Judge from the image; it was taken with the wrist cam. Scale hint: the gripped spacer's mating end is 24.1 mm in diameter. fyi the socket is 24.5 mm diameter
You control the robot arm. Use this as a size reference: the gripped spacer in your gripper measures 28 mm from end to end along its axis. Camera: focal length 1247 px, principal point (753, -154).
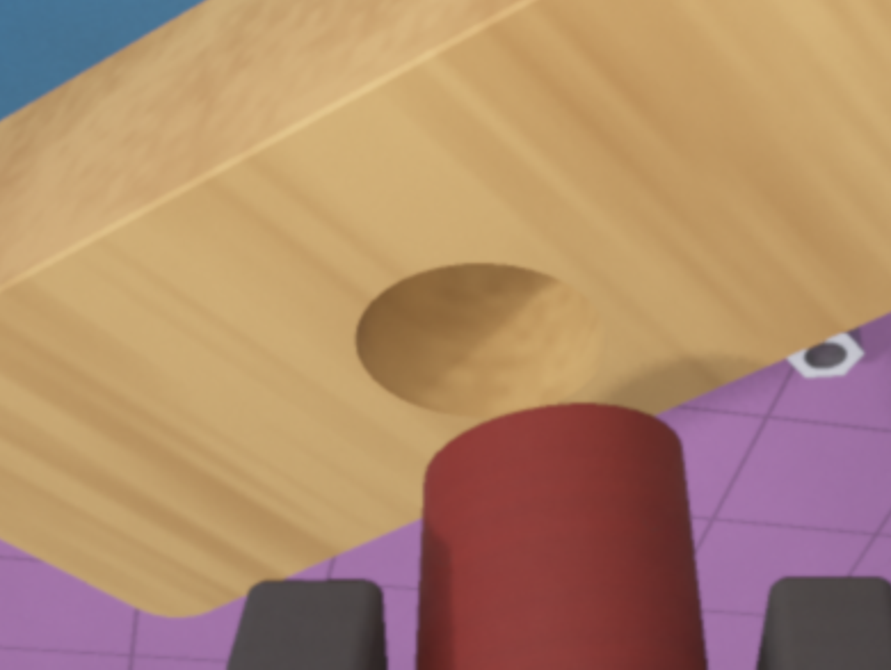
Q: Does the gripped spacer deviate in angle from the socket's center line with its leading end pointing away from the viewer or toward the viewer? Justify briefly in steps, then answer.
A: If it were straight, the gripped spacer would be seen about 60° from end-on
It's seen about 64° from end-on
Its rear end leans 64 - 60 = 4° away from the viewer, so its leading end points toward the viewer
Answer: toward
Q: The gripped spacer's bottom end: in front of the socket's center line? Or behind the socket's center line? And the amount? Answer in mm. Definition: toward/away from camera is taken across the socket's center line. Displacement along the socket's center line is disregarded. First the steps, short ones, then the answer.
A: Leading end at (556, 470), socket at (482, 344)
Gap along the axis ≈ 10.9 mm
Pushed straight in, it lands at (561, 366)
Its miss has a component of 20.1 px away from the viewer
Scale that way ≈ 6.18 px/mm
Offset = 20.1 / 6.18 = 3.3 mm
Answer: behind, 3.3 mm
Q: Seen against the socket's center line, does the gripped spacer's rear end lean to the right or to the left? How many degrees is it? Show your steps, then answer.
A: Leading end at (556, 470)
10 mm back along its center line: (560, 584)
If it were straight, that would be at (549, 580)
The difference has a component of 10.7 px to the right
At about 11.53 px/mm, that's 10.7 / 11.53 = 0.9 mm
Its rear end leans asin(0.9 / 10) = 5° that way, so its leading end points to the left
Answer: right, 5°
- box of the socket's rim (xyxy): [355, 262, 607, 417]
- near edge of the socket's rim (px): (487, 263)
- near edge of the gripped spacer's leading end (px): (565, 403)
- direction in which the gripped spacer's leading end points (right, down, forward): [-0.16, -0.62, 0.77]
